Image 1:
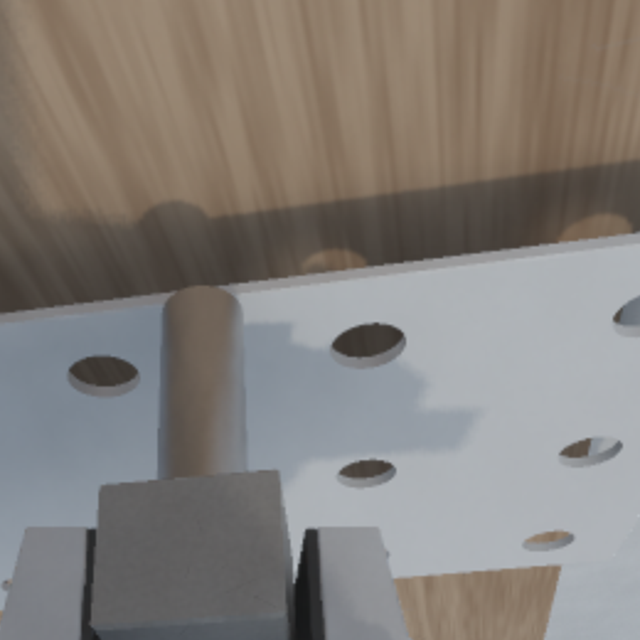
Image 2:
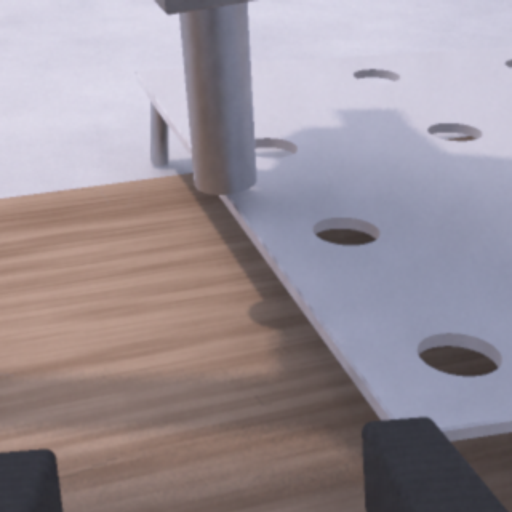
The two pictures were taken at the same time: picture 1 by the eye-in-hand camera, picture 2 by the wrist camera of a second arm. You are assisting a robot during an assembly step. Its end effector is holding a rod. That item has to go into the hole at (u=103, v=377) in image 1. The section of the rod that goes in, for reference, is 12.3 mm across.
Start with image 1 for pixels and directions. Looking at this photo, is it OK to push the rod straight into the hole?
Not yet. Tilt the rod's tail end 6° to the far side, pivoting on its leading end. Move the rod 15.9 mm left and 21.3 mm to the far side. Then slide it straight in.
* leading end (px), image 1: (202,316)
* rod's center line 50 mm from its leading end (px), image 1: (202,617)
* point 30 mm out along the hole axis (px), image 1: (100,535)
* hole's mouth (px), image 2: (346,231)
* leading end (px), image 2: (225,181)
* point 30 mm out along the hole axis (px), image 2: (363,68)
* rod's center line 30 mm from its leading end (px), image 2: (214,26)
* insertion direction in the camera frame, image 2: [-0.01, 0.84, 0.55]
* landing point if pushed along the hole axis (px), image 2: (225,198)
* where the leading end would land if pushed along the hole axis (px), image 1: (201,296)
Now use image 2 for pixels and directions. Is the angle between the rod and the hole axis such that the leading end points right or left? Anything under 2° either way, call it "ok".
right
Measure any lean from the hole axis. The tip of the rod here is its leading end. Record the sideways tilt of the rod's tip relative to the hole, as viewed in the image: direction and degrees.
Right, 5°
